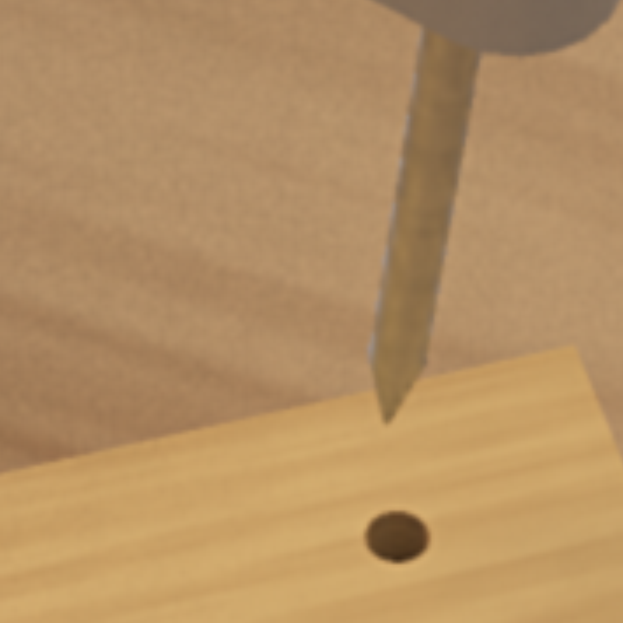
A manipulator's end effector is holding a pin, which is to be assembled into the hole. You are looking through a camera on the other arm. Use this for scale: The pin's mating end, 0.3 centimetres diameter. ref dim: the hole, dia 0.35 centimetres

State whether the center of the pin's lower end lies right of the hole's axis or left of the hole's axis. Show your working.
Tip at [386, 421], hole at [397, 536]
Gap along the axis ≈ 8.6 mm
Pushed straight in, it lands at [383, 526]
Its miss has a component of 14.7 px left
Scale that way ≈ 18.48 px/mm
Offset = 14.7 / 18.48 = 0.8 mm
Answer: left
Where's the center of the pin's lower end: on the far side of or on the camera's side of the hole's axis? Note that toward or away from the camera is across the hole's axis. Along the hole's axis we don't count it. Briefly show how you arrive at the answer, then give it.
Tip at [386, 421], hole at [397, 536]
Gap along the axis ≈ 8.6 mm
Pushed straight in, it lands at [383, 526]
Its miss has a component of 10.0 px away from the camera
Scale that way ≈ 14.77 px/mm
Offset = 10.0 / 14.77 = 0.7 mm
Answer: far side
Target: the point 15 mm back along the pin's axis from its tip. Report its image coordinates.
[424, 197]
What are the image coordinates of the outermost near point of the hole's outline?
[396, 563]
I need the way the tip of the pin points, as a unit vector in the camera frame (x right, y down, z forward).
[-0.11, 0.54, 0.83]
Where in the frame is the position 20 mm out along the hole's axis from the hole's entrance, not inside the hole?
[407, 282]
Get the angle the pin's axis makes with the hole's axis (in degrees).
8
